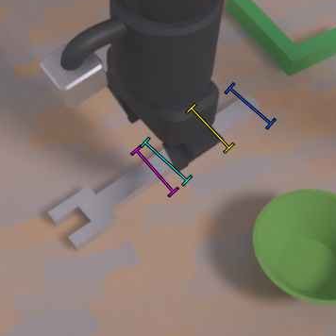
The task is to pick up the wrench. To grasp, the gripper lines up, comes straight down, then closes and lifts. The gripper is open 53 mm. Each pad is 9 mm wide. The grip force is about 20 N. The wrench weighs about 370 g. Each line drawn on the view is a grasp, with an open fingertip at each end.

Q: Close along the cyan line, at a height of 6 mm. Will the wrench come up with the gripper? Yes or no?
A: Yes
